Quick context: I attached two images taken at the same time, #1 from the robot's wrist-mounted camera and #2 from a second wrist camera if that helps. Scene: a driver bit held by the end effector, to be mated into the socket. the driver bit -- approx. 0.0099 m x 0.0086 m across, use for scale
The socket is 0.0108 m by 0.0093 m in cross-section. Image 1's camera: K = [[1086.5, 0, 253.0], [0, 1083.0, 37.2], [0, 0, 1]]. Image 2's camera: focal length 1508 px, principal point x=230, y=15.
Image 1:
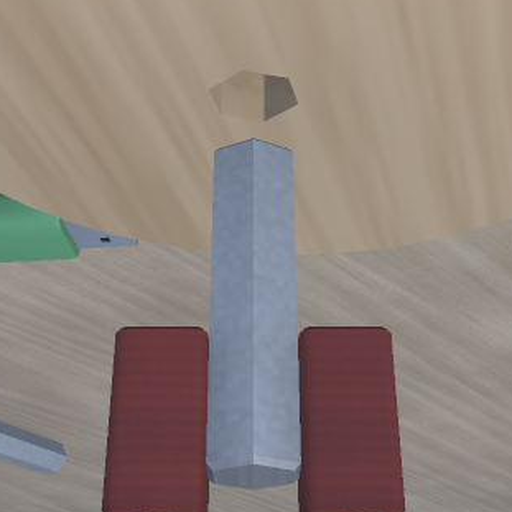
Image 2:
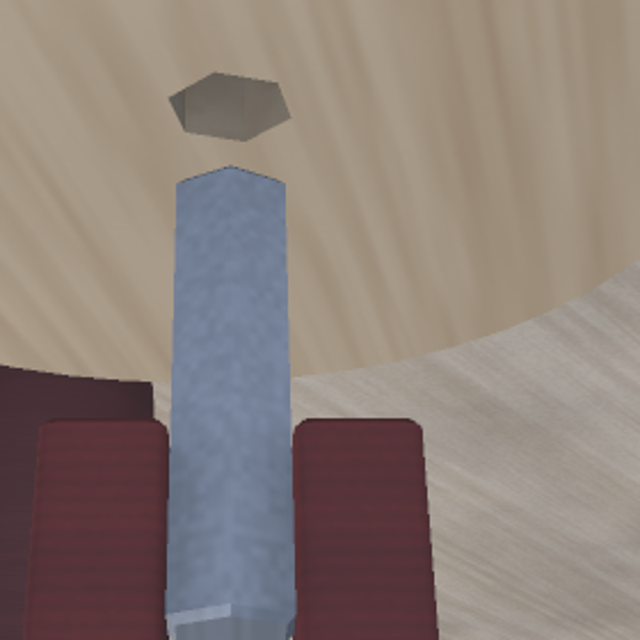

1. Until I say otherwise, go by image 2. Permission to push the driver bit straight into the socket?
Not yet. Twist the driver bit 14° counterclockwise, as seen from its tail end. Then slide it straight in.
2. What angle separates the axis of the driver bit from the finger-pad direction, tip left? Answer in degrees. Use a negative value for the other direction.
0
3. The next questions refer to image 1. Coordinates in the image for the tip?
x=253, y=158
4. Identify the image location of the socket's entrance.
x=253, y=96
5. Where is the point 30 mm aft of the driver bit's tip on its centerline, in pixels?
x=253, y=433
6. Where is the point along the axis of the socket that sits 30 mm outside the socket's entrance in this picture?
x=254, y=348
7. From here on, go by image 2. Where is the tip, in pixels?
x=230, y=193
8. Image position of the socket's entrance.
x=230, y=108
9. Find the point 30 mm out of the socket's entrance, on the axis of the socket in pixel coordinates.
x=230, y=456
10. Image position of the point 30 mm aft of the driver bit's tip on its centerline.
x=230, y=574
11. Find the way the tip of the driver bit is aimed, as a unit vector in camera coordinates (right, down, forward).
[0.00, -0.80, 0.61]
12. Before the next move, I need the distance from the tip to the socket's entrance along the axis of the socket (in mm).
8.2 mm
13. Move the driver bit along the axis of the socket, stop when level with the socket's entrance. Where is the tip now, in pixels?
x=230, y=107
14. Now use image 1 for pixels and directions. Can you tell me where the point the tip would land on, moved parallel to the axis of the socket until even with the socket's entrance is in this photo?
x=253, y=96
